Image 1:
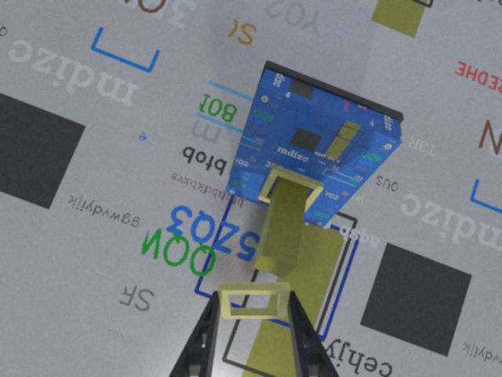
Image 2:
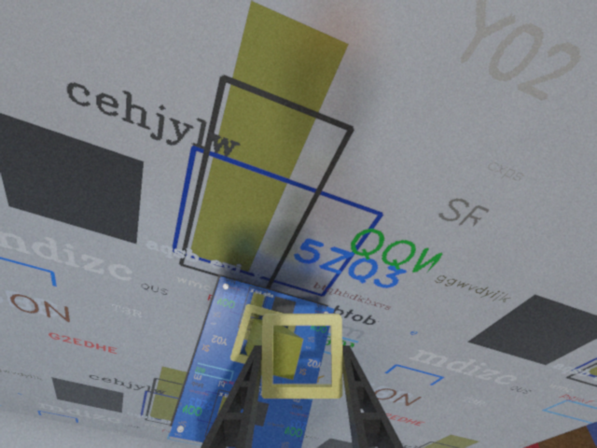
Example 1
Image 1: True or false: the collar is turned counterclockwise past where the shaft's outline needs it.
True

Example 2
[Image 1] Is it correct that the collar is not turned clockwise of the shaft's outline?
Yes

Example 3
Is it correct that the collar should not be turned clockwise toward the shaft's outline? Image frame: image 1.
No

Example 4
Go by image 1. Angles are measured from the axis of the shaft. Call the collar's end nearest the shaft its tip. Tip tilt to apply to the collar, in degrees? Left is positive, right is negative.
-13°

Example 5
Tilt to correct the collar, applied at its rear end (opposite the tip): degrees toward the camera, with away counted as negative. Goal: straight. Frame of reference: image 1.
-5°

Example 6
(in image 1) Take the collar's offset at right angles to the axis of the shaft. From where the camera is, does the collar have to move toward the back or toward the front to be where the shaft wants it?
front

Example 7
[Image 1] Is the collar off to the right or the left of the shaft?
It's off to the left.

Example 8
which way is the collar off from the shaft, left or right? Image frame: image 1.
left
